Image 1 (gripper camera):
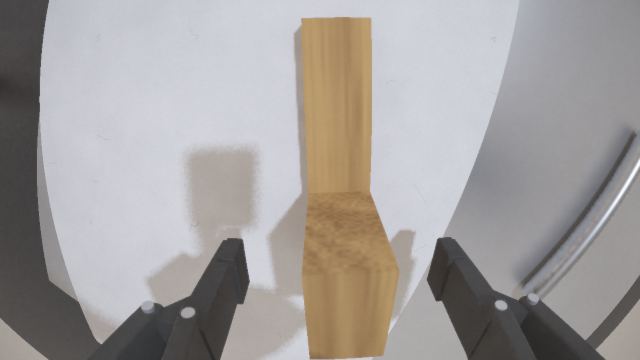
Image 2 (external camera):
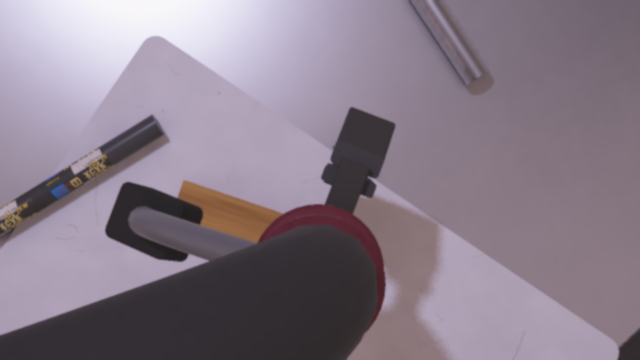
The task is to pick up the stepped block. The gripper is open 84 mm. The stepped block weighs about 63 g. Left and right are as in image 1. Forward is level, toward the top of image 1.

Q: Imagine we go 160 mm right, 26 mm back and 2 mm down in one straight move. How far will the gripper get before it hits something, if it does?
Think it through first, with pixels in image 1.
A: Path of the gripper's tip: (341, 263) to (572, 269)
Height above the table: 29 mm to 27 mm
After 30 mm, a finger hits the stepped block at (309, 272).
Answer: About 30 mm
